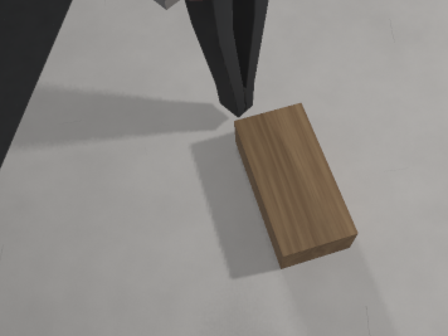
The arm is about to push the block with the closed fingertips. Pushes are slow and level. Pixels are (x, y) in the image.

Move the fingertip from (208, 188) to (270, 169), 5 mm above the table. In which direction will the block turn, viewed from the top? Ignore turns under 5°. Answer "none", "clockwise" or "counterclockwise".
clockwise
